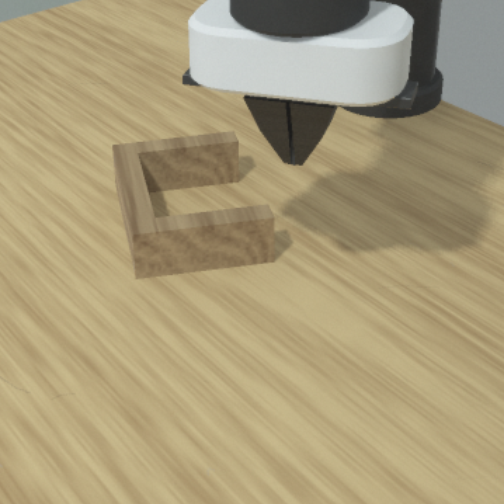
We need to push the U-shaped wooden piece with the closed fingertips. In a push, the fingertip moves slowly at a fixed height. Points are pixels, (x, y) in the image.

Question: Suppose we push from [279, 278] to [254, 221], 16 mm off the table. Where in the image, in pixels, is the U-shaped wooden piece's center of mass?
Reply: [170, 202]

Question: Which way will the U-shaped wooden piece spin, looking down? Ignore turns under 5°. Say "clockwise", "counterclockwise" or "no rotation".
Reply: counterclockwise
